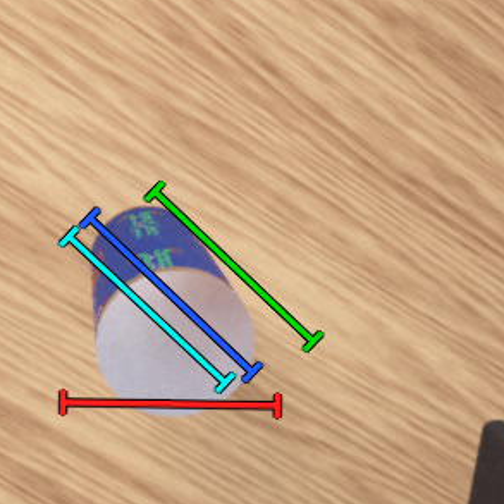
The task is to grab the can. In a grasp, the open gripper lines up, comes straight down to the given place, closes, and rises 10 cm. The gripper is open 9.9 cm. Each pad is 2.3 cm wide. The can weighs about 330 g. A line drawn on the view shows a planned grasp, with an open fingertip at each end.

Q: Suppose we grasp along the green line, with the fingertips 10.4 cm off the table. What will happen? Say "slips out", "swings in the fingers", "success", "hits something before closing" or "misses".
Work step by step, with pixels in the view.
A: Open fingertips: [154, 191] and [313, 341]
Way in: clear.
The fingers overlap it by 1.8 cm from their tips.
They meet a corner or a slope.
That's too steep for friction to hold.
Answer: slips out
